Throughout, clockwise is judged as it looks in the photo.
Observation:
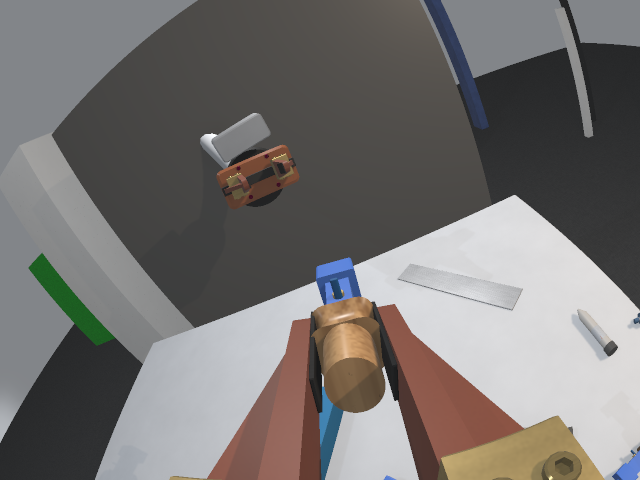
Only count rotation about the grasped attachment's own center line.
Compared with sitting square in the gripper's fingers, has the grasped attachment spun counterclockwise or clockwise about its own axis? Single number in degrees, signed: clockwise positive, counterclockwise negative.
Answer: -7
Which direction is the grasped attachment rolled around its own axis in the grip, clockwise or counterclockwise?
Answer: Counterclockwise
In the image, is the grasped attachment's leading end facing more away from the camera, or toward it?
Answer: Away
